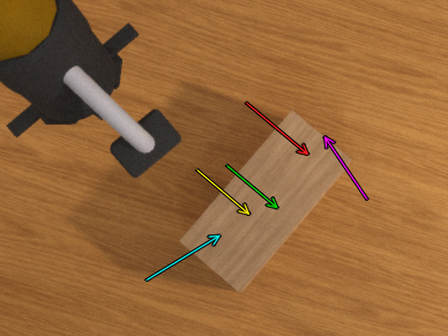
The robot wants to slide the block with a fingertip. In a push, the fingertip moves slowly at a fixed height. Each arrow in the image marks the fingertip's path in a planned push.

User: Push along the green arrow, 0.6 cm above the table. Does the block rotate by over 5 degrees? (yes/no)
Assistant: yes
